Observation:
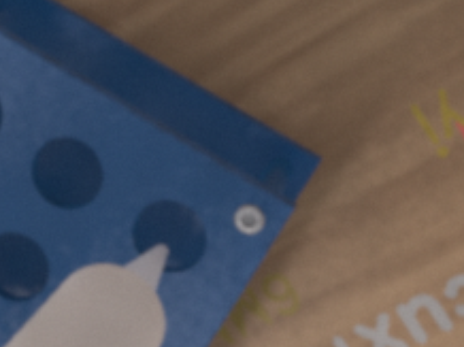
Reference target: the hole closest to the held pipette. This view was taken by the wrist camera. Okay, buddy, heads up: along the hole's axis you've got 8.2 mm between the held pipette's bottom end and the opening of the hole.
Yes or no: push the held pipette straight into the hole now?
Yes. It's lined up and straight, so push it straight in.
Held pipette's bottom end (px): (161, 250)
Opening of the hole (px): (169, 236)
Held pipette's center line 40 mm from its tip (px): (98, 331)
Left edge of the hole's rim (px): (132, 232)
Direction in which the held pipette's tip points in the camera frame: [0.37, -0.21, 0.91]
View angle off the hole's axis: 22 degrees
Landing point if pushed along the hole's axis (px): (172, 236)
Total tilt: 0 degrees
